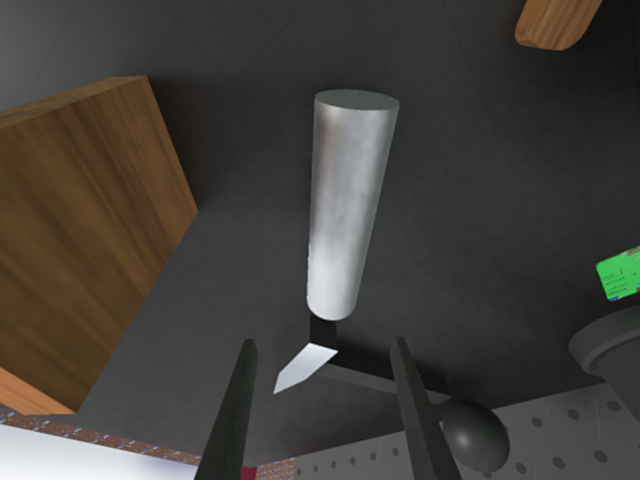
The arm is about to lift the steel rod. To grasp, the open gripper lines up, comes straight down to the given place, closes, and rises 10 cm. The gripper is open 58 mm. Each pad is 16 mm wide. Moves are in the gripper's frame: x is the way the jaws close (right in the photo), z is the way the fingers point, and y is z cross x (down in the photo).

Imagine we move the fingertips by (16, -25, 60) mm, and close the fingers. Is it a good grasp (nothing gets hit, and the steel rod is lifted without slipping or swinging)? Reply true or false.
true
